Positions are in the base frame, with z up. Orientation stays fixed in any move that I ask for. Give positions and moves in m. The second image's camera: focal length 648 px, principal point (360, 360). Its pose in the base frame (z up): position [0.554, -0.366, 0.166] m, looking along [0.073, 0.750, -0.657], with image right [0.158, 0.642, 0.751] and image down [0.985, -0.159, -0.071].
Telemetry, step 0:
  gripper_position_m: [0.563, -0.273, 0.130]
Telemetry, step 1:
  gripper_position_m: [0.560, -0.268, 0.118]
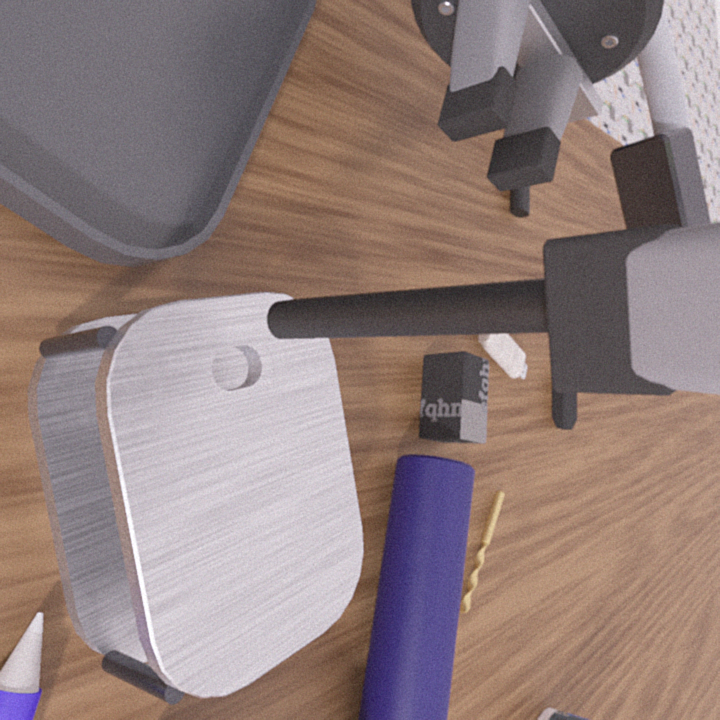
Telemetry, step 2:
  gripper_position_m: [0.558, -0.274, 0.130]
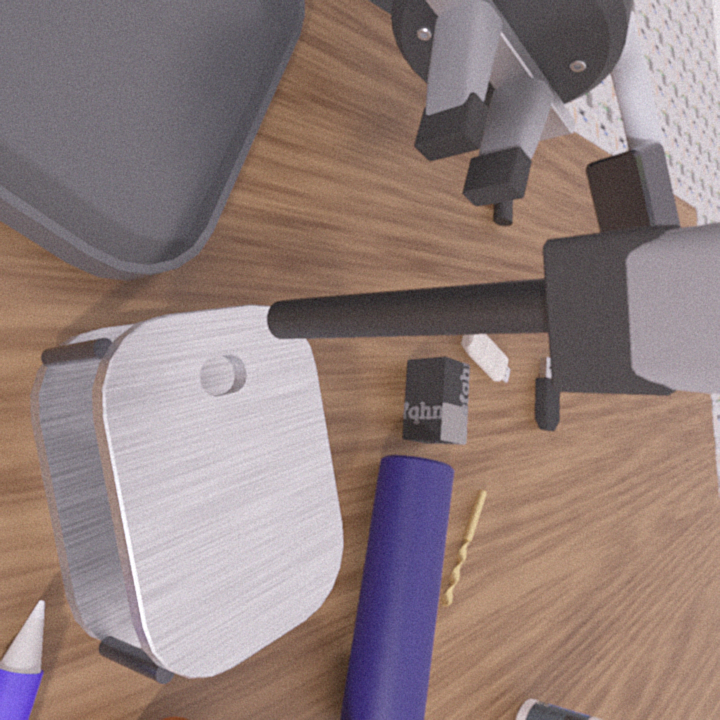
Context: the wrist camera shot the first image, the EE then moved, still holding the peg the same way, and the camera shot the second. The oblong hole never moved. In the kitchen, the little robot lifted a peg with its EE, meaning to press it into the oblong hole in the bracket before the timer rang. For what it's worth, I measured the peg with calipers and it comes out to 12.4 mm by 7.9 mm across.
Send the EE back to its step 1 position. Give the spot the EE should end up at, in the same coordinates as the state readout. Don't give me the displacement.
[0.560, -0.268, 0.118]
